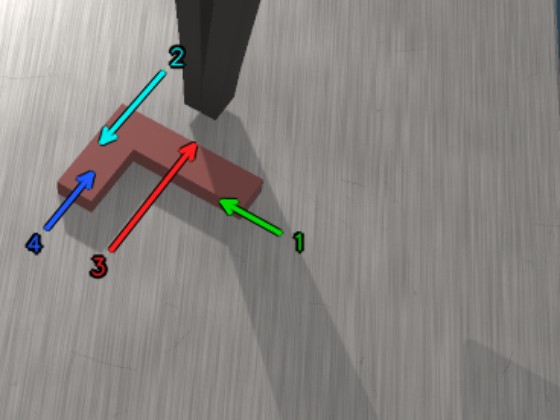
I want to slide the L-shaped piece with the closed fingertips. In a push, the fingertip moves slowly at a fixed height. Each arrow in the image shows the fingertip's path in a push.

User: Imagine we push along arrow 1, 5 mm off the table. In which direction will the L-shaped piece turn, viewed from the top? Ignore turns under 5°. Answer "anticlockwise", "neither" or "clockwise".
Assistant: neither

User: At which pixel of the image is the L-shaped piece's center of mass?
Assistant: (154, 164)

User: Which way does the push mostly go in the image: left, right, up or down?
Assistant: left
